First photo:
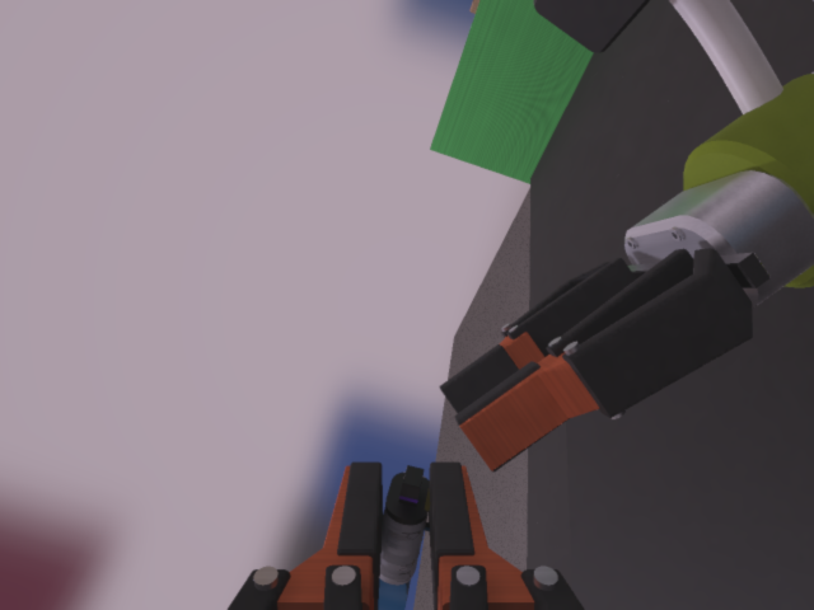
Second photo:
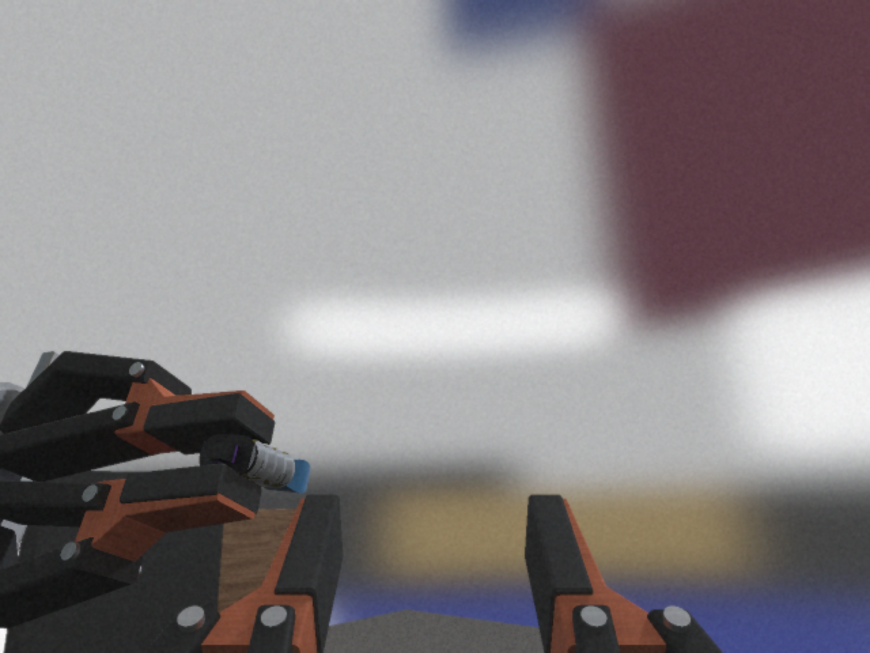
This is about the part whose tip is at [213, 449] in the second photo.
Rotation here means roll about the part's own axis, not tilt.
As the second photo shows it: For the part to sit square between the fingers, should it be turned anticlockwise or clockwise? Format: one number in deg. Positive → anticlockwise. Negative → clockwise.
9
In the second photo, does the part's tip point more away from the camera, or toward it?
toward
